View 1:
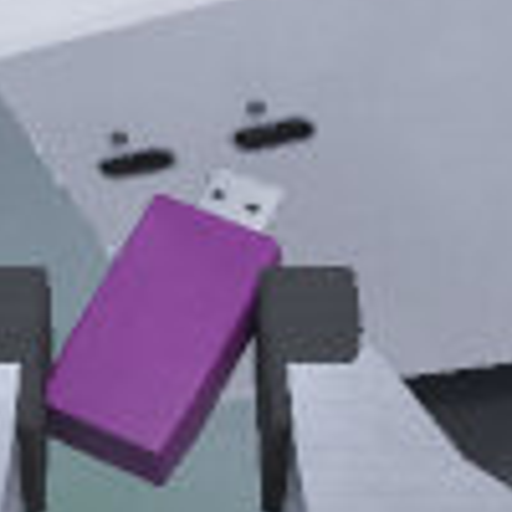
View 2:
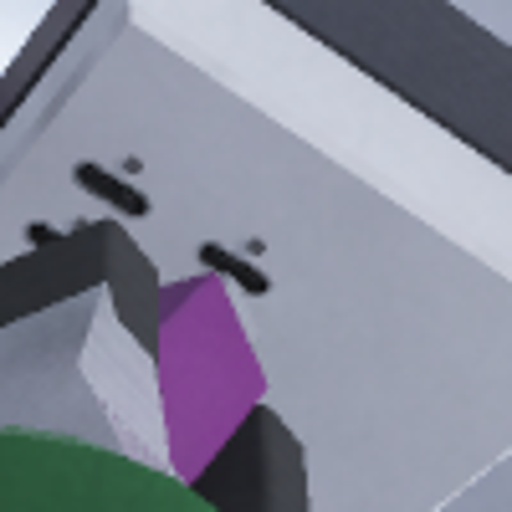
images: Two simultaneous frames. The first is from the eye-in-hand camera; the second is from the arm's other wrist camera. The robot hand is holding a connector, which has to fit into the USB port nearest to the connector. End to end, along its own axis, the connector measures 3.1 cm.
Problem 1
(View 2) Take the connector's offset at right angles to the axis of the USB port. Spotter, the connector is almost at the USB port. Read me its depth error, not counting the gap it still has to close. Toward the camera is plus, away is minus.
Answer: +2.5 mm

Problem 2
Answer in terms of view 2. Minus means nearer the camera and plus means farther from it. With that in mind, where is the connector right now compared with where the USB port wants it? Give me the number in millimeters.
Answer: -2.5 mm

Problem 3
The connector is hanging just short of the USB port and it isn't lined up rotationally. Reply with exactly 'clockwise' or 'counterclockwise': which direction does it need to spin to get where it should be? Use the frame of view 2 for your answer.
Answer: counterclockwise

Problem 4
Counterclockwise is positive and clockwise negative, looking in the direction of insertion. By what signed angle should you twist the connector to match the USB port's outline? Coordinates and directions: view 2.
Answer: +25.8°

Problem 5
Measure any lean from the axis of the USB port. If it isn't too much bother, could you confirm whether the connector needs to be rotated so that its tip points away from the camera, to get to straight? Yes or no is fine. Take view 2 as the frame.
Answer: No

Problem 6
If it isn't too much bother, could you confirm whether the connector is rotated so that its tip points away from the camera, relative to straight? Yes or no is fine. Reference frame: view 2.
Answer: Yes

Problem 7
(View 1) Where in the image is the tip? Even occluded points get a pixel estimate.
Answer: [250, 183]

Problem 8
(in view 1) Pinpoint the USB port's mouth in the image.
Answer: [272, 134]

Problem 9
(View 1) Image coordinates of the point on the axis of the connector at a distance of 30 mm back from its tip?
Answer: [108, 432]

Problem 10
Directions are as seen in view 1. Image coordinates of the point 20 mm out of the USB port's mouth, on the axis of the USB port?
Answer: [245, 282]

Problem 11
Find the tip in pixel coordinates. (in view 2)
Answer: [238, 308]

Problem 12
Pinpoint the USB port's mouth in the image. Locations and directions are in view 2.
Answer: [233, 269]

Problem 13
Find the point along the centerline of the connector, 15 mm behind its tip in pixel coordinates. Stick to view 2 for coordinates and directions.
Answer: [178, 373]

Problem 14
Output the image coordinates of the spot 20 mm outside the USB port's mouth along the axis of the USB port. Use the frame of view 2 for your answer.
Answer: [207, 390]

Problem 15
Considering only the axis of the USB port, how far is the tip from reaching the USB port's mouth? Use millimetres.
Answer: 9.5 mm

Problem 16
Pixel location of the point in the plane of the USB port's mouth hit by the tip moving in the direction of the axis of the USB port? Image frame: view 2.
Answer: [249, 254]

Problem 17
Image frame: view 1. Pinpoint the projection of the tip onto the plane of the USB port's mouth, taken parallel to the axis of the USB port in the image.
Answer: [262, 115]

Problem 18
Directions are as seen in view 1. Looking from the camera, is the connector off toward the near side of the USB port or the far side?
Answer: Near side
